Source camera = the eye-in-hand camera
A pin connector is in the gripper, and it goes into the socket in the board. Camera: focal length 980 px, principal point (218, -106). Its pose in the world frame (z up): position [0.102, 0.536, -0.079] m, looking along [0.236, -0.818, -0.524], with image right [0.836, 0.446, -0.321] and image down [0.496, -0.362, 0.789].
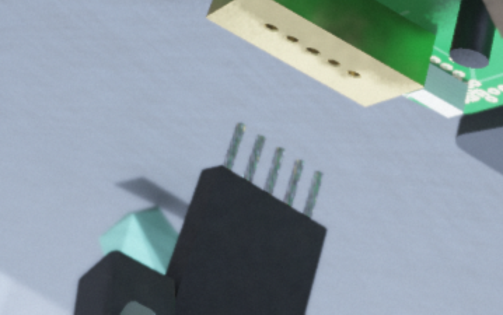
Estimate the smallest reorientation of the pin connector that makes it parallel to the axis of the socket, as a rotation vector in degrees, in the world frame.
[3, 1, 0]
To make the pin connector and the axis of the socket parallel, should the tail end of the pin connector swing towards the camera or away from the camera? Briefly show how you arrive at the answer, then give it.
If it were straight, the pin connector would be seen about 71° from end-on
It's seen about 68° from end-on
Its tail end leans 71 - 68 = 3° towards the camera, so its tip points away from the camera
Final answer: away
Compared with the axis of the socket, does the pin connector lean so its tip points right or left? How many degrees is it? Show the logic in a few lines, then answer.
Tip at (280, 149)
20 mm back along its center line: (236, 295)
If it were straight, that would be at (234, 296)
The difference has a component of 0.9 px right
At about 8.09 px/mm, that's 0.9 / 8.09 = 0.1 mm
Its tail end leans asin(0.1 / 20) = 0° that way
Final answer: 0°
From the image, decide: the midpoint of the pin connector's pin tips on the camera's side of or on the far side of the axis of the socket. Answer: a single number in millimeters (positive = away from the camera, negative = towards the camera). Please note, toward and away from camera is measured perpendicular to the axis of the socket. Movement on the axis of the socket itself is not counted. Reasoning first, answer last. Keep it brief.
Tip at (280, 149), socket at (312, 51)
Gap along the axis ≈ 12.7 mm
Pushed straight in, it lands at (306, 67)
Its miss has a component of 16.8 px away from the camera
Scale that way ≈ 2.97 px/mm
Offset = 16.8 / 2.97 = 5.7 mm
Final answer: 5.7
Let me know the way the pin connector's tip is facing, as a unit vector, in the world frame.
[0.01, -0.05, -1.00]
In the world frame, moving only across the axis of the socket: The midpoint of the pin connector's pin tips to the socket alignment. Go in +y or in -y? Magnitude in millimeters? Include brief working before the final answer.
Move right ≈ 0.2 mm, along [0.90, 0.43, 0.00]
Move away from the camera ≈ -5.7 mm, along [0.43, -0.90, 0.00]
y: 0.2 × 0.43 + -5.7 × -0.9 = 5.2 mm
Final answer: +y, 5.2 mm
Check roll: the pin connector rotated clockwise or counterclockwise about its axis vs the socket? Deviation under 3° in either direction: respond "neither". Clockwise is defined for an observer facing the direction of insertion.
clockwise
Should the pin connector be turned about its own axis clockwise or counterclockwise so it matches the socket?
counterclockwise
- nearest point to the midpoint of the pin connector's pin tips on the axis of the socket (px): (286, 135)
